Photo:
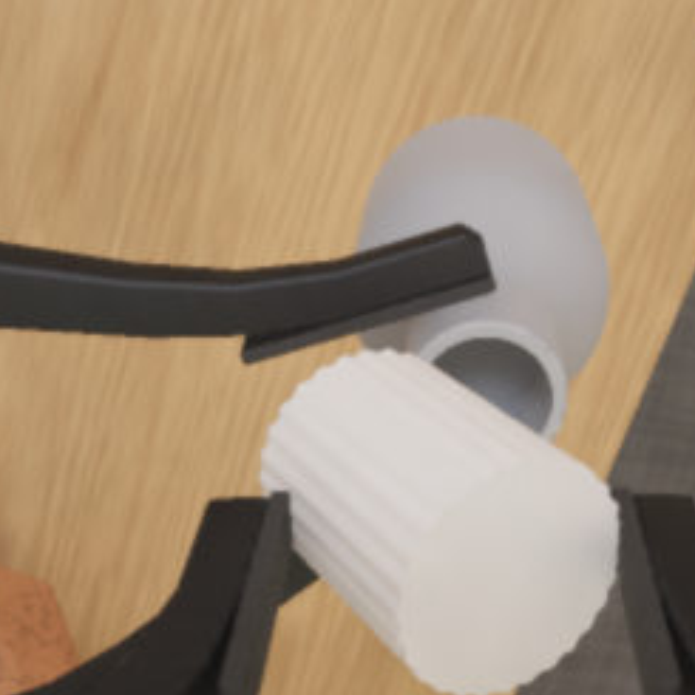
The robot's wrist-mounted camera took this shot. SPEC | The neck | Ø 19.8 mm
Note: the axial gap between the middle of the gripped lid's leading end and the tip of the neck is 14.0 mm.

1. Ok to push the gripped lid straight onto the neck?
No. Swing the gripped lid's rear end 31.2 degrees left, pivoting on its leading end. Shift the gripped lid 13.7 mm right and 1.3 mm to the near side. Then guide it straight on.
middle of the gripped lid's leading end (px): (364, 457)
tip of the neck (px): (485, 400)
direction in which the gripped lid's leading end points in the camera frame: [-0.53, -0.43, 0.73]
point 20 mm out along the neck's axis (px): (490, 477)
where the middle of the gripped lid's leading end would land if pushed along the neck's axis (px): (371, 405)
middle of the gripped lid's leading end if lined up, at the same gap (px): (488, 452)
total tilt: 31.2 degrees
